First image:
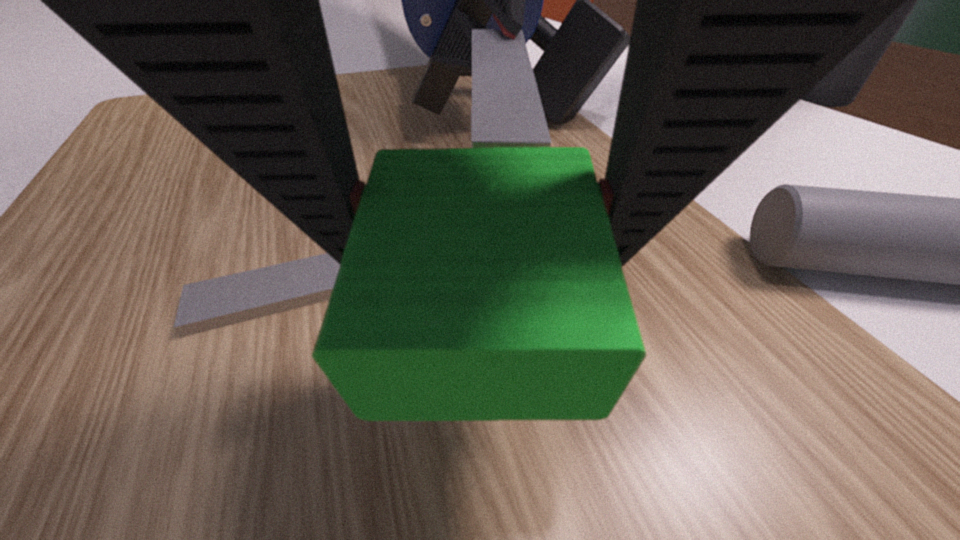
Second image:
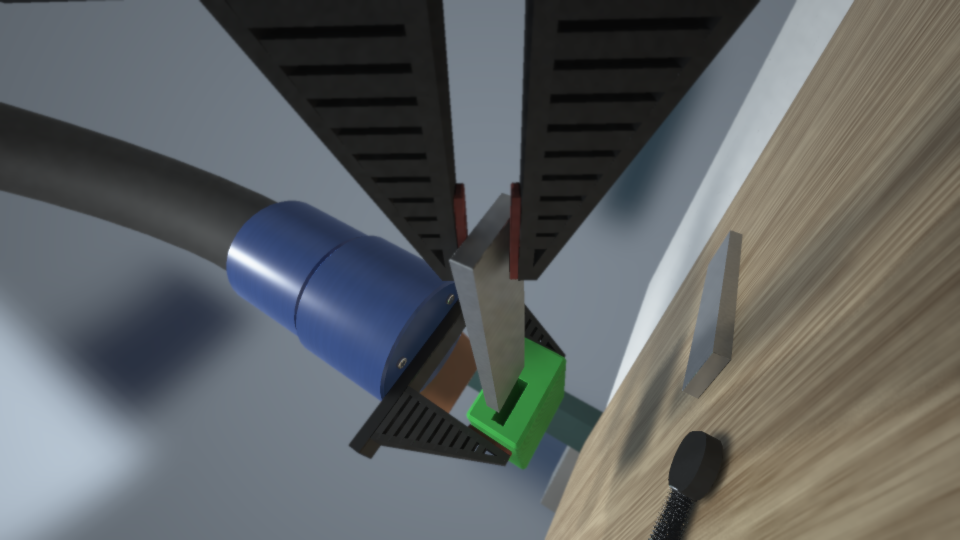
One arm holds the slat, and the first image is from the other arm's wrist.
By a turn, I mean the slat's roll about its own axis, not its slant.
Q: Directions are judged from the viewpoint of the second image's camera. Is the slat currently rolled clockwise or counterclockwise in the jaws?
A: Clockwise
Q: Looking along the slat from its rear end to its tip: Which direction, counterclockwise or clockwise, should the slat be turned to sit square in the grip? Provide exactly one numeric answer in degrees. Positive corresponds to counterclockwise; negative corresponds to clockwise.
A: 30
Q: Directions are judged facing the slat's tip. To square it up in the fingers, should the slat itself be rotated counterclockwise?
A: No
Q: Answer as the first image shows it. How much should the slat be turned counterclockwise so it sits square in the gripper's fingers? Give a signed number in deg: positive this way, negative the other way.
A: -30
